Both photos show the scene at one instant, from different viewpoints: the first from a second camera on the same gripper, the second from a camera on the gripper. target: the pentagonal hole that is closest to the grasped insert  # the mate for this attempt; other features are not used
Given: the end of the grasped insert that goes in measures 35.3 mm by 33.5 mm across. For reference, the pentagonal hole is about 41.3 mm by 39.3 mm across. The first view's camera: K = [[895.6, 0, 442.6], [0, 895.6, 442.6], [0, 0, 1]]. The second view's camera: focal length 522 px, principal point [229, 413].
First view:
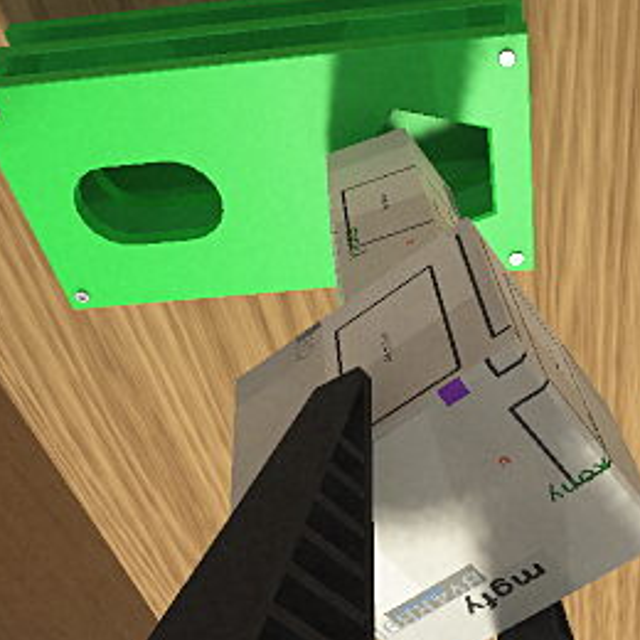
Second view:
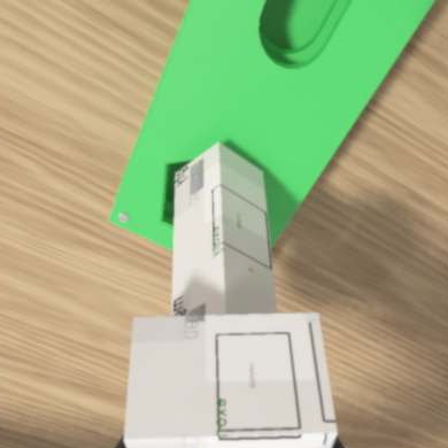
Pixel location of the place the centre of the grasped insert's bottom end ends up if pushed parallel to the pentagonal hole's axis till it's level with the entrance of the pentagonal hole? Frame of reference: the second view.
[219, 178]
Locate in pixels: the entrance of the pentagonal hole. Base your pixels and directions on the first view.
[427, 178]
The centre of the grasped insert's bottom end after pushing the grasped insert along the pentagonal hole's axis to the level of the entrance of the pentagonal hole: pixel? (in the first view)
[383, 179]
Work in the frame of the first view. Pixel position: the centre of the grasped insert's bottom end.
[383, 192]
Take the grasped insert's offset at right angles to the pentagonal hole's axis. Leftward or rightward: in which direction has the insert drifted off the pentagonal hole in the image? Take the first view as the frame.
Leftward
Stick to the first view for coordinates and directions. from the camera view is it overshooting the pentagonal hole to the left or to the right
to the left
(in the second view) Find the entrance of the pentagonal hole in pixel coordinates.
[204, 201]
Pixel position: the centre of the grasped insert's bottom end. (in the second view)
[219, 185]
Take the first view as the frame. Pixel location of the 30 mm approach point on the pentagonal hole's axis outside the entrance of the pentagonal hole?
[427, 242]
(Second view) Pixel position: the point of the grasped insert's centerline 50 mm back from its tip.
[222, 272]
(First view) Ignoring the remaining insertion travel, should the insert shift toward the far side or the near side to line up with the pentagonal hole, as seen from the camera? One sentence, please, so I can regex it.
It should shift toward the near side.
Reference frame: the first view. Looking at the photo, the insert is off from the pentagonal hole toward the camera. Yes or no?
No
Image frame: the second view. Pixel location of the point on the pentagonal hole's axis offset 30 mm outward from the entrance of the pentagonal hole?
[202, 237]
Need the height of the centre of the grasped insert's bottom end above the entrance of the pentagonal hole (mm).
6.2 mm
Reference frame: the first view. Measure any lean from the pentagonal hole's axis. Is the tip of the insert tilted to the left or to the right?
The tip is tilted to the left.
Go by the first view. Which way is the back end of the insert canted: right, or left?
It's canted right.
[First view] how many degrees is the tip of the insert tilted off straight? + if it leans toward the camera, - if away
-9°
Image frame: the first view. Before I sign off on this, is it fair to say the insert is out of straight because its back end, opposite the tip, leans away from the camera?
No
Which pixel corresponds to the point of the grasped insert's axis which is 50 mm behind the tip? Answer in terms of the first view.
[404, 282]
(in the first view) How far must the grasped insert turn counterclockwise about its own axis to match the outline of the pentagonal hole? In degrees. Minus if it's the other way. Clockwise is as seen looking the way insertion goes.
-28
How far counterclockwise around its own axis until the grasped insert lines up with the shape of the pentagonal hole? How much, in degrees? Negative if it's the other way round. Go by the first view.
-28
